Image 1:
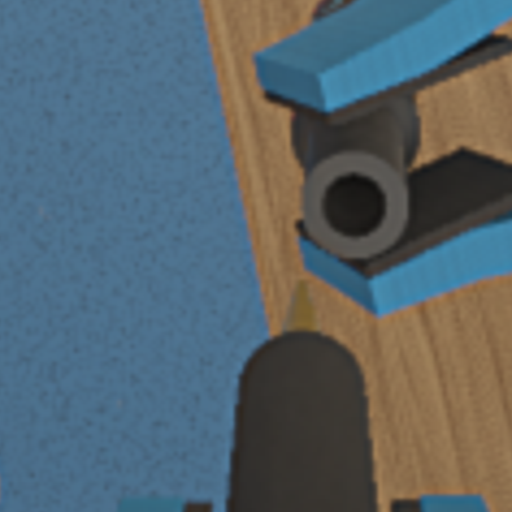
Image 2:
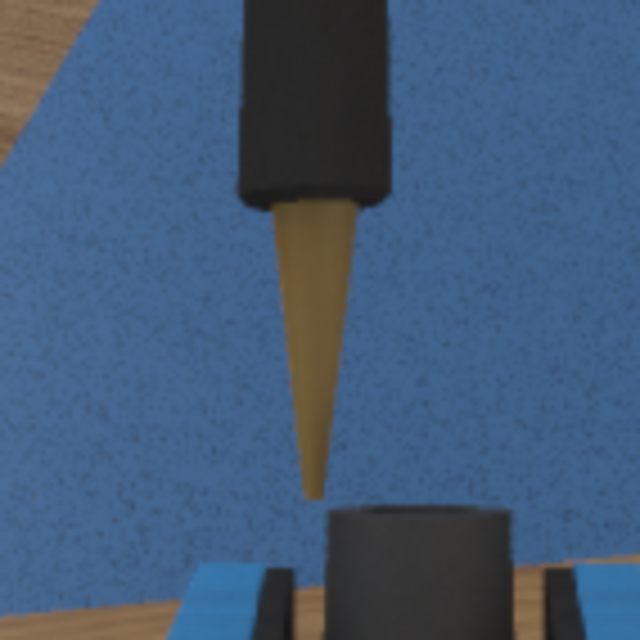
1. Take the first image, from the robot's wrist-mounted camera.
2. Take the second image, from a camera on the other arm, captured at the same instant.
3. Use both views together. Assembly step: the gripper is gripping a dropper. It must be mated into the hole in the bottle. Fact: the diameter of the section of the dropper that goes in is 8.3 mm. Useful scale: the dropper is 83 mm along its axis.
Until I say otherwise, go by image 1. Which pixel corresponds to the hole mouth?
(354, 205)

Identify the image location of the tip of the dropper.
(301, 286)

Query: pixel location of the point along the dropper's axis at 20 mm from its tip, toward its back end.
(301, 369)

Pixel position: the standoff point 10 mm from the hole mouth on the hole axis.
(353, 237)

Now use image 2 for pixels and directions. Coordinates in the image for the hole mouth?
(419, 510)

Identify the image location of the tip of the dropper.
(313, 499)

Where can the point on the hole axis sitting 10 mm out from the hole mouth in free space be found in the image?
(419, 367)

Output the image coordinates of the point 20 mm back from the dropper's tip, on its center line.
(315, 247)

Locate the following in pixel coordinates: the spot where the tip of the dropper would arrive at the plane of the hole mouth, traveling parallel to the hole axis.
(313, 502)

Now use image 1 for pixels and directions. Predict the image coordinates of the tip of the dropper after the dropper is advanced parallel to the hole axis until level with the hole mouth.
(301, 285)

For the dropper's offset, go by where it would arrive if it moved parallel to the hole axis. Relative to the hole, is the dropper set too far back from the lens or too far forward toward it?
Too far back from the lens, 11.5 mm.

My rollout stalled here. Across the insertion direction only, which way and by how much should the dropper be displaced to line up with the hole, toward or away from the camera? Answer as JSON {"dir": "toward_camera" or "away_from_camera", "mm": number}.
{"dir": "toward_camera", "mm": 11.5}

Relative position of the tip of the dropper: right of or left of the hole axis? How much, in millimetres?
6.3 mm left

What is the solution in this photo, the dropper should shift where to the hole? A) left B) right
B

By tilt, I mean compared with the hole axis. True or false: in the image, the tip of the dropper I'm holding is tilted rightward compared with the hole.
False

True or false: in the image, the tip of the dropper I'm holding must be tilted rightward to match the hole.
True

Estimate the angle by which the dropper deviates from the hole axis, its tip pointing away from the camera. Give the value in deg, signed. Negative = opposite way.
-1
